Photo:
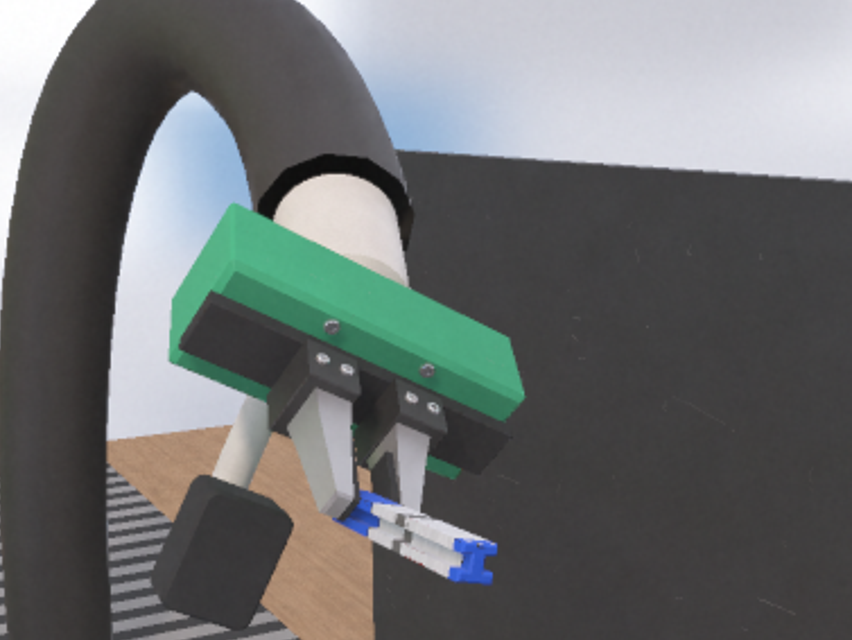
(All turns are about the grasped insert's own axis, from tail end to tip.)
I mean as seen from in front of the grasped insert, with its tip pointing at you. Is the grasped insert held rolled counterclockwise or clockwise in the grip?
Counterclockwise
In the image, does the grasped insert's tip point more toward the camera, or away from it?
Toward
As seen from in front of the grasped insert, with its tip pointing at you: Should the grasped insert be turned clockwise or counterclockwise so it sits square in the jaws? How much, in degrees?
Clockwise, 14°
